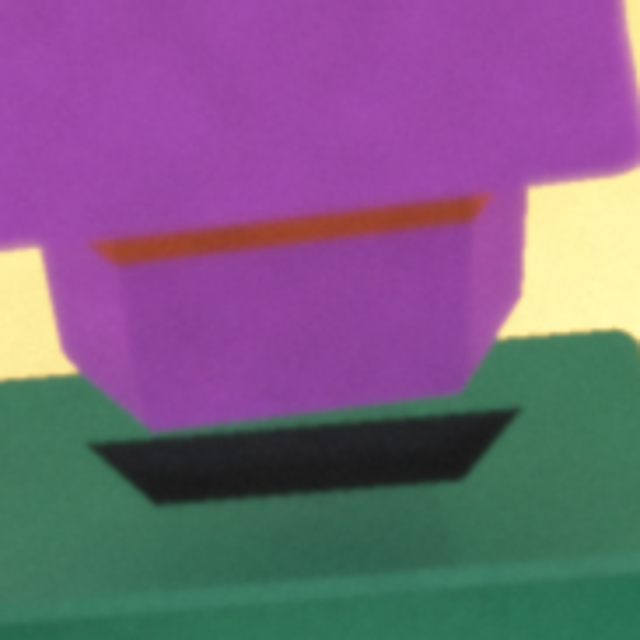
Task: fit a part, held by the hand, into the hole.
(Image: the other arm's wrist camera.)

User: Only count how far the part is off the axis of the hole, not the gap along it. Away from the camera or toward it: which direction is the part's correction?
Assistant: Away from the camera.
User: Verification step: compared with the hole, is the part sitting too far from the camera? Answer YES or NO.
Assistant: NO
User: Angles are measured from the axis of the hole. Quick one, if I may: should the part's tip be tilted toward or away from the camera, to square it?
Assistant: Toward
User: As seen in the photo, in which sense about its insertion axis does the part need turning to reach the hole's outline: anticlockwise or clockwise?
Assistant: clockwise
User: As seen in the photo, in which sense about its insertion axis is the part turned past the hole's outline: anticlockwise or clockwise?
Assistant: anticlockwise
